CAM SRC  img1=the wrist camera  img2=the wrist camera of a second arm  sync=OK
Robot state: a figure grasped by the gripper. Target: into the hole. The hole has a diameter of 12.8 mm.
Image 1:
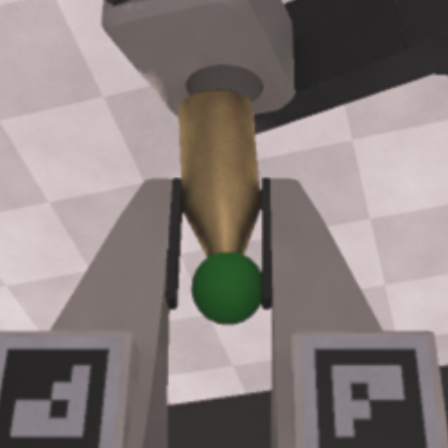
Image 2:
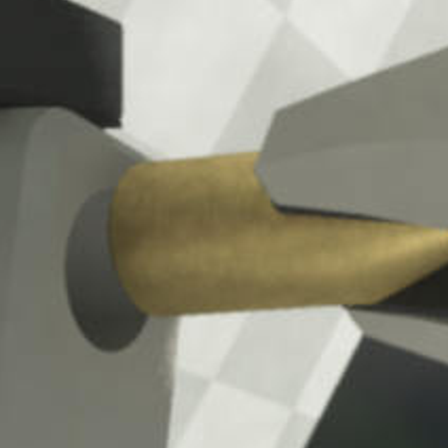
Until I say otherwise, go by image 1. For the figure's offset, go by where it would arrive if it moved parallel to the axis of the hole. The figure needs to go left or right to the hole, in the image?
Right
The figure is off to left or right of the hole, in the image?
Left
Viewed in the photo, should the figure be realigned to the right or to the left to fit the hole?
Right
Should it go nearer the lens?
Yes
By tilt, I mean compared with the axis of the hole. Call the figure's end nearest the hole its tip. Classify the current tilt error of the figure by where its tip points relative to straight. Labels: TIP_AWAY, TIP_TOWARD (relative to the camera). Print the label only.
TIP_TOWARD
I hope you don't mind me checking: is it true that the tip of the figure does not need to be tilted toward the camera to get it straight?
Yes
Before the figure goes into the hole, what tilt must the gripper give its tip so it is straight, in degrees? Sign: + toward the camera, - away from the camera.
-2°
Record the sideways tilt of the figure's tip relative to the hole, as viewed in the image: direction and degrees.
Left, 5°
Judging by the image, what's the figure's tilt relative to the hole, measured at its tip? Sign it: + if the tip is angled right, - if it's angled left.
-5°
